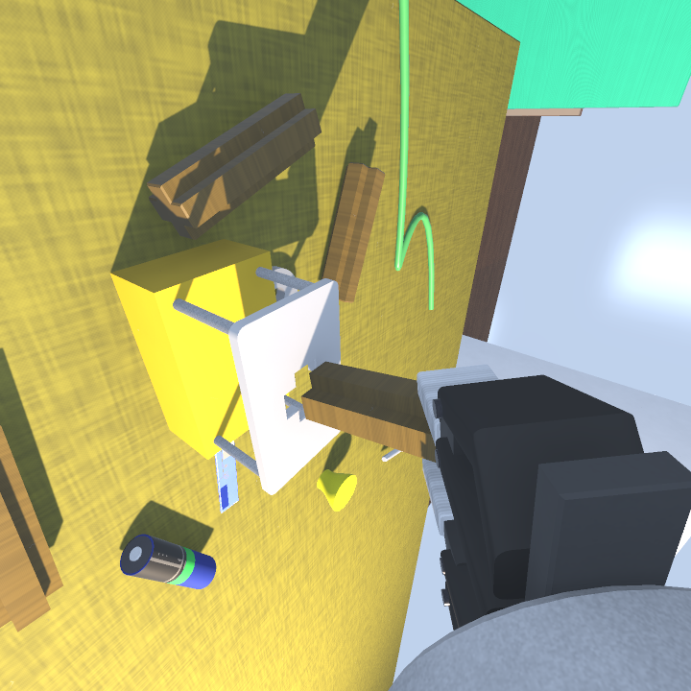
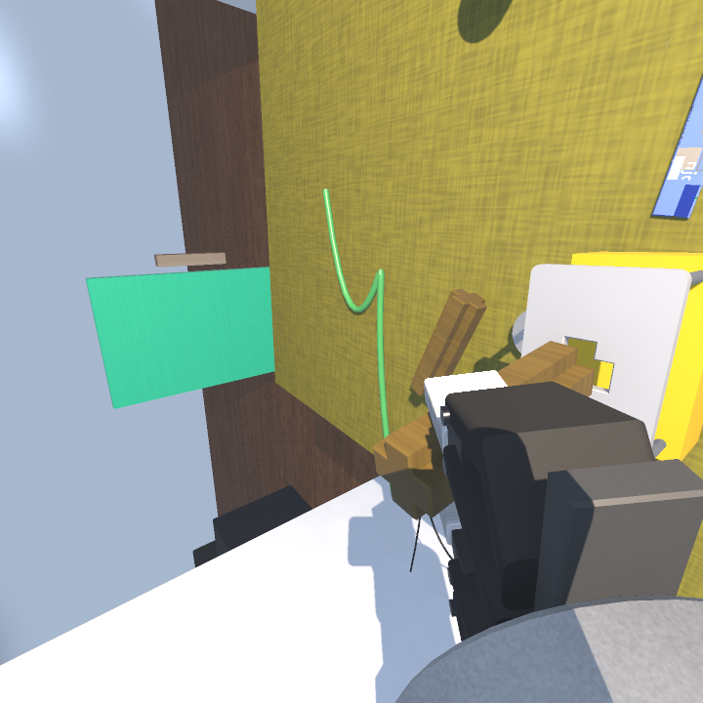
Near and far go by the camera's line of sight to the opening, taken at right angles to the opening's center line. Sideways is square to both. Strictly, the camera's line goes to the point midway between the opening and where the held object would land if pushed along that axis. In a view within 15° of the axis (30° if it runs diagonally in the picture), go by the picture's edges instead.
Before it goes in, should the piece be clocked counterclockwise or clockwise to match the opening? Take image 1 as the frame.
counterclockwise

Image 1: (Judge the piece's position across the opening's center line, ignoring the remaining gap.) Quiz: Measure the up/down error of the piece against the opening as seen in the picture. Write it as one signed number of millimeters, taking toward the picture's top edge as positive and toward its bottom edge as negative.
+2.2 mm

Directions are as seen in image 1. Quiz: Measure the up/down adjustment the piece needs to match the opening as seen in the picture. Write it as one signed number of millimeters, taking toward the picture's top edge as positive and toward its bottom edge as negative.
-2.2 mm

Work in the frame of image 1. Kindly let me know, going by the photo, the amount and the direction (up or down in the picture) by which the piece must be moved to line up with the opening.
Down, 2.2 mm

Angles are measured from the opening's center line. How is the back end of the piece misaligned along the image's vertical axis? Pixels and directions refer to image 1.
Tilted up

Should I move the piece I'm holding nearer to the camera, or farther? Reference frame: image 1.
I should move it nearer.

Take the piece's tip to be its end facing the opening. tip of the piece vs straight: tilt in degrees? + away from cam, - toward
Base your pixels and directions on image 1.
+6°
